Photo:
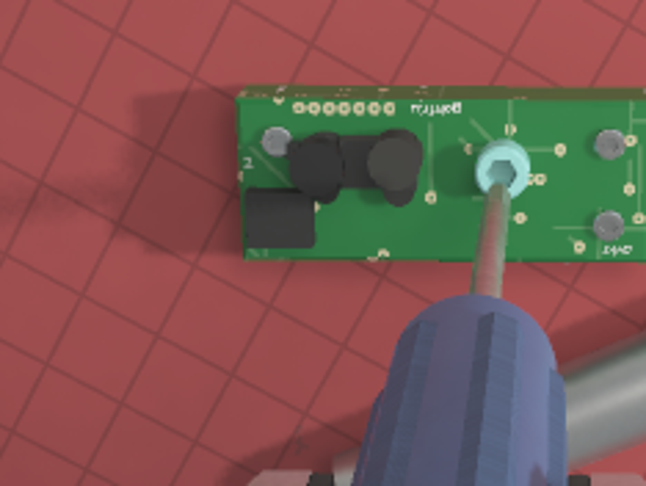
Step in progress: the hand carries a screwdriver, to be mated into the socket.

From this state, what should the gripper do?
It's lined up and straight, so push it straight in.
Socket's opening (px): [501, 173]
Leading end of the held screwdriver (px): [497, 194]
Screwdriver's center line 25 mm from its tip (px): [491, 246]

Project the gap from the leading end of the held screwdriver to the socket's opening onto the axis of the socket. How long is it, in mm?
Hard to tell when looking along the axis: probably 4 to 30 mm. A look from the side would settle it.
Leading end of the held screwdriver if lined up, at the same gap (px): [498, 196]
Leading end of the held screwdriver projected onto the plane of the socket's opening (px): [501, 171]
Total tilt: 0°
